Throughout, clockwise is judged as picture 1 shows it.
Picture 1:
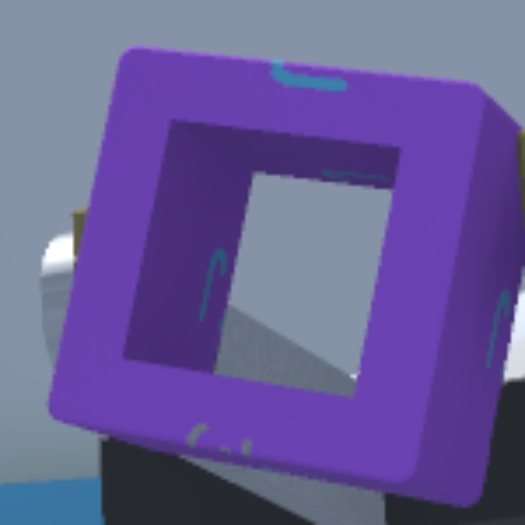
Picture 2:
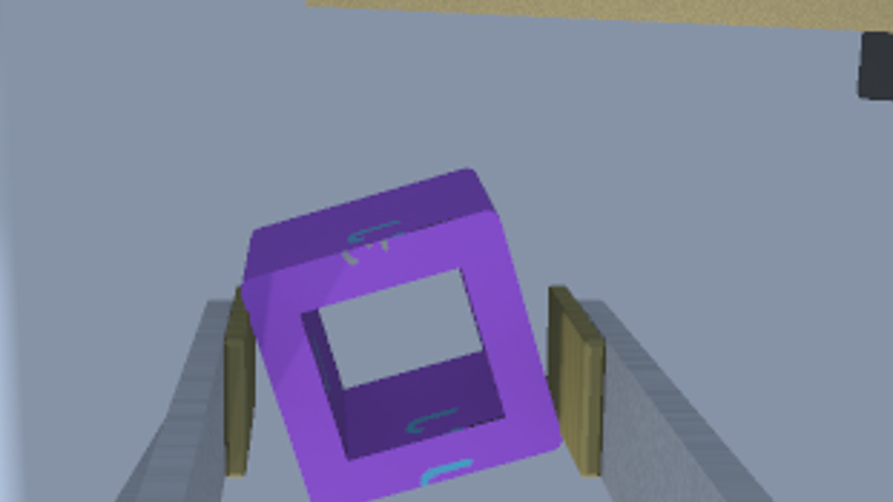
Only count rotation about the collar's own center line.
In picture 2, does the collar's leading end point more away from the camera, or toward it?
away
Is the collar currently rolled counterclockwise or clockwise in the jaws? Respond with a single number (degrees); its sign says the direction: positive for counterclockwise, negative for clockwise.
-17
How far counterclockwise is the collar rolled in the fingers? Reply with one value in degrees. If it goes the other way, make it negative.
-17
